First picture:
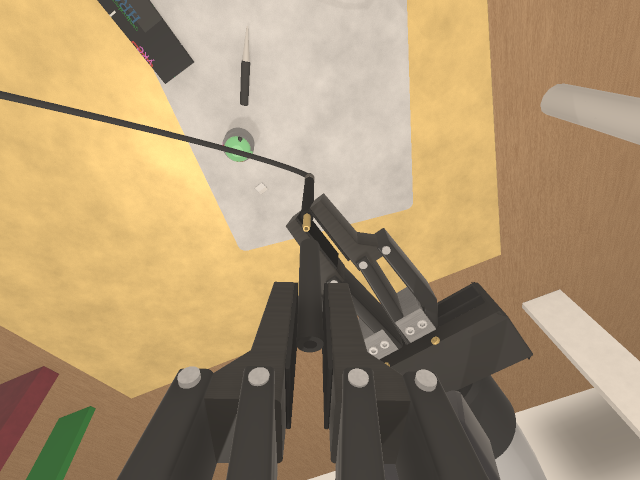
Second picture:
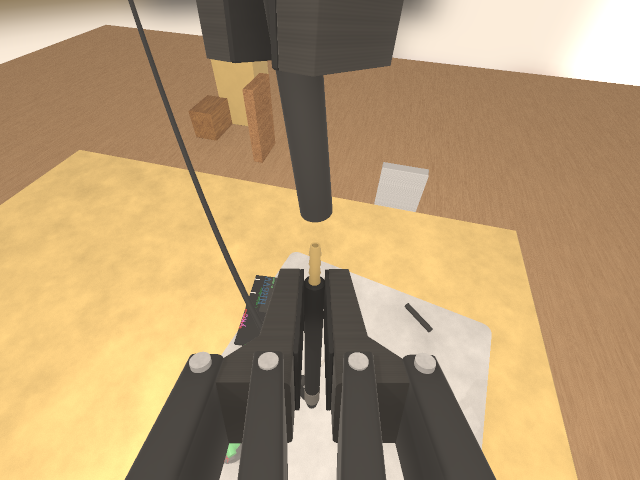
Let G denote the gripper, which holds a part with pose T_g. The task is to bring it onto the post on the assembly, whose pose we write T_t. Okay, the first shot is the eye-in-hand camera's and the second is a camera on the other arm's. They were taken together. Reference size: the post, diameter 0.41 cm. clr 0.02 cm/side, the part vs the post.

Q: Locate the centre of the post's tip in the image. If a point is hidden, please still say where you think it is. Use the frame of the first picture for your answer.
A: (306, 228)
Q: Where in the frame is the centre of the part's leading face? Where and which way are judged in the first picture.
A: (309, 245)
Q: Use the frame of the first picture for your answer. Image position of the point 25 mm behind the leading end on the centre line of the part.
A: (309, 284)
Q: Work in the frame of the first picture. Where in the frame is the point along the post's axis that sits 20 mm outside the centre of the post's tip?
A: (305, 247)
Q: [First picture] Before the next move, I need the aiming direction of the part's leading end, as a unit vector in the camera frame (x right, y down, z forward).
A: [-0.03, -0.61, 0.79]
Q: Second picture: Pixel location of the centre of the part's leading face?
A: (316, 212)
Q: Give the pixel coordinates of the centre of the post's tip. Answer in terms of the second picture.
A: (315, 245)
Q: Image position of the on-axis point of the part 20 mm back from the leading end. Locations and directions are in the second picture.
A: (308, 146)
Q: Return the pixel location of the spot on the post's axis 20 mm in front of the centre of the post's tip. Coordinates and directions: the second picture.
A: (316, 188)
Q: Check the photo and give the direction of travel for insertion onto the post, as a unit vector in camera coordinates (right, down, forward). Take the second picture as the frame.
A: [-0.03, 0.80, 0.60]
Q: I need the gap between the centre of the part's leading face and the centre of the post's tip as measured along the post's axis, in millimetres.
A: 14.2
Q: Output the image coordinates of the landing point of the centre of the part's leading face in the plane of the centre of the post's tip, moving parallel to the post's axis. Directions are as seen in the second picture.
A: (315, 251)
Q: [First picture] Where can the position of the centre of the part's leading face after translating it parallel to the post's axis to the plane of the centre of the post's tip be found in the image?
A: (310, 232)
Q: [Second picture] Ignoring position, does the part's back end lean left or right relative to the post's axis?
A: left
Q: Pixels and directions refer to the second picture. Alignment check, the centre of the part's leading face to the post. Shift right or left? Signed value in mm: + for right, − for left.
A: -0.1
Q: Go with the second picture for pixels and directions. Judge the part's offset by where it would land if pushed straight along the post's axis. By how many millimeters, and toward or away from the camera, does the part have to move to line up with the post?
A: 3.0 mm away from the camera.
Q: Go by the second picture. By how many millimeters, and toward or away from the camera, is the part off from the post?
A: 3.0 mm toward the camera.
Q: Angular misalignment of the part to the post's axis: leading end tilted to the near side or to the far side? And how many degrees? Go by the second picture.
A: 10° to the far side
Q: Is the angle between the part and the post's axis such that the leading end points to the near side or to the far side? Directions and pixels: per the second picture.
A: far side
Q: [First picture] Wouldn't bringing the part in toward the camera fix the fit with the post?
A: Yes
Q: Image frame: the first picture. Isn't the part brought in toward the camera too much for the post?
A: No
